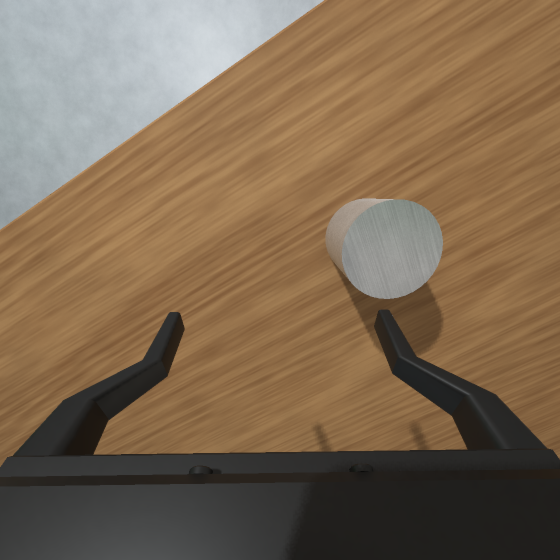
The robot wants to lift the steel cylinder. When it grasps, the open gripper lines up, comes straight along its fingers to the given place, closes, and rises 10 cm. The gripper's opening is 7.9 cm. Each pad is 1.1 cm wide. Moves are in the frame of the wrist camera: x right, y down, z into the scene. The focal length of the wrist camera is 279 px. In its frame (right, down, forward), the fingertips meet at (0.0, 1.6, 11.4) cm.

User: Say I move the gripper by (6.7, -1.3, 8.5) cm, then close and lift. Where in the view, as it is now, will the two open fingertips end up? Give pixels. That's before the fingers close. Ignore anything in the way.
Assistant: (317, 285) and (428, 284)

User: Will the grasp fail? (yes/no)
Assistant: yes

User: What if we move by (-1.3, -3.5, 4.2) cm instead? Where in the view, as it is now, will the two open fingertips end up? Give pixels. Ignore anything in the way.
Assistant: (185, 248) and (326, 246)

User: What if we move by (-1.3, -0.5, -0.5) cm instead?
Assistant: (144, 309) and (347, 307)

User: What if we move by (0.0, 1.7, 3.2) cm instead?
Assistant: (204, 344) and (354, 342)

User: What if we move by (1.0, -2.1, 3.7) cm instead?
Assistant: (225, 272) and (371, 271)
